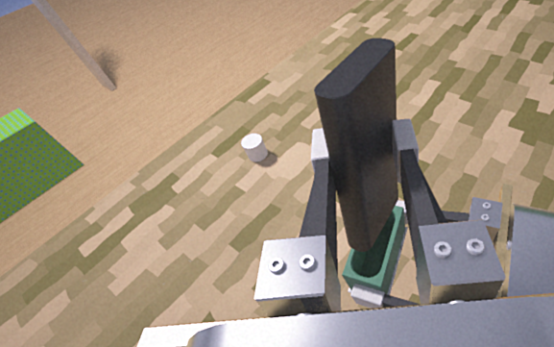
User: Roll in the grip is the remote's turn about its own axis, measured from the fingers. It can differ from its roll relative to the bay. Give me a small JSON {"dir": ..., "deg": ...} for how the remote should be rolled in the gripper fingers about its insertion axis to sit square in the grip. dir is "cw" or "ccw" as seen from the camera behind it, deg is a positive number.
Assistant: {"dir": "ccw", "deg": 32}

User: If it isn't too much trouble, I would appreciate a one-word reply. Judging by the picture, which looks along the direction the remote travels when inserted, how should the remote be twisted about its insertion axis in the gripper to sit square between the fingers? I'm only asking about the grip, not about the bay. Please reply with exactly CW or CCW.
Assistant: CCW

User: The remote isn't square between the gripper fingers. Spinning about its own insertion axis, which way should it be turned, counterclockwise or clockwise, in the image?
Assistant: counterclockwise

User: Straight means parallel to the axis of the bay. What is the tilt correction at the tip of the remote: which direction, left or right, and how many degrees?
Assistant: Right, 4°

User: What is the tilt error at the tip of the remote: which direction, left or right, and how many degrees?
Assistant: Left, 4°

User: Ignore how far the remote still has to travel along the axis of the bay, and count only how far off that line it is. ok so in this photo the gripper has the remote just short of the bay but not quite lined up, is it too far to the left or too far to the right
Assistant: too far to the right

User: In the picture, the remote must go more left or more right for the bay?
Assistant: More left

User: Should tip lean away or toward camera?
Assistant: away

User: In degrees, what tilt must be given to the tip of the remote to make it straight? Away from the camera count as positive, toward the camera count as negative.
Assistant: +10°

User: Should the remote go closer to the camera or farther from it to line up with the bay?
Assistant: Farther

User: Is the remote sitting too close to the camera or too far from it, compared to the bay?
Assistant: Too close

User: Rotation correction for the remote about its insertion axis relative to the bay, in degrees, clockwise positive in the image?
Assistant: -9
